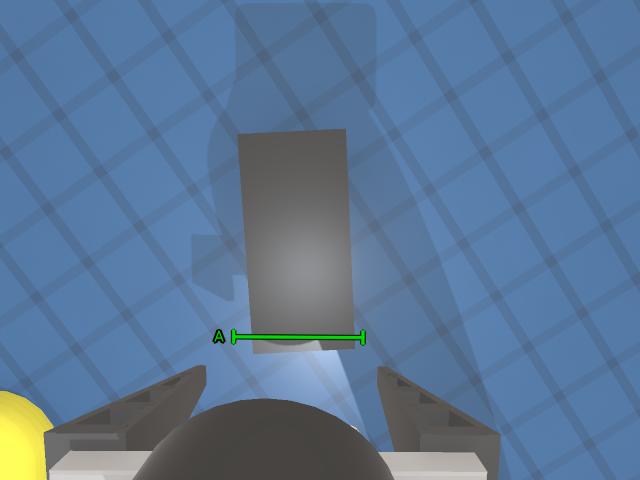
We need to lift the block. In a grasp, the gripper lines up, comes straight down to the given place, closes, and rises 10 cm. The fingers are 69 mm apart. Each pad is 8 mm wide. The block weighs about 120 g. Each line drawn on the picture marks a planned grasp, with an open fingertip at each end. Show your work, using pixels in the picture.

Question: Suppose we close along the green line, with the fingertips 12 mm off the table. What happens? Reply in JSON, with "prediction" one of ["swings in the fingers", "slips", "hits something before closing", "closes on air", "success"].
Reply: Open fingertips: (233, 336) and (362, 337)
Way in: clear.
The fingers overlap it by 16 mm from their tips.
Width at the pads: 48 mm
Once gripped, the pads press on it head-on.
Weight: about 120 g
Center of mass: (300, 242), 50 mm horizontally from the middle of where it's gripped
The pads can hold that.
Answer: {"prediction": "success"}
